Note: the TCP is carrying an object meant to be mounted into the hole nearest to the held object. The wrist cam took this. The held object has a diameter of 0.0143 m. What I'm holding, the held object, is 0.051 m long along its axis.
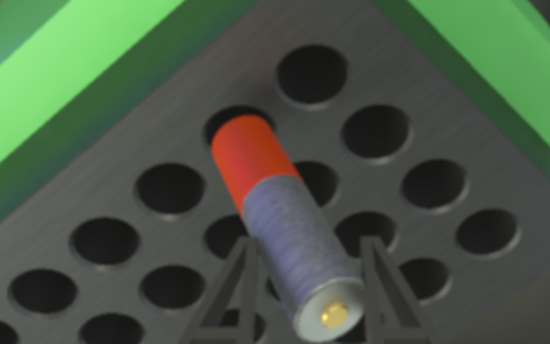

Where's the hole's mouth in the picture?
(240, 136)
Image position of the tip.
(241, 141)
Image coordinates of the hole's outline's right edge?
(274, 135)
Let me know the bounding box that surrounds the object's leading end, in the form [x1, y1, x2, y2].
[211, 114, 270, 167]
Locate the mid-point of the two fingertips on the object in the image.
(309, 246)
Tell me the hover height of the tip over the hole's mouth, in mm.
8.7 mm
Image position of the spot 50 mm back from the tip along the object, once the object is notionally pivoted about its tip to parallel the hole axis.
(243, 332)
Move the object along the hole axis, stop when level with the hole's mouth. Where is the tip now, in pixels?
(241, 118)
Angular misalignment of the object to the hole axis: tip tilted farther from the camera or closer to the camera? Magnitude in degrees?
Farther, 1 deg
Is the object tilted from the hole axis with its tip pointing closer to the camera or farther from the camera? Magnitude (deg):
Farther, 1 deg
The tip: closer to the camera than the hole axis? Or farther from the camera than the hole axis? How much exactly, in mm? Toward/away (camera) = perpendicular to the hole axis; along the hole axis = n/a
Closer, 5.4 mm
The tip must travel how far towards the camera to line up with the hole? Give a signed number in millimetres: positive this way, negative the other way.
-5.4
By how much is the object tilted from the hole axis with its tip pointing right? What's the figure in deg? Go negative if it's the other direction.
-18
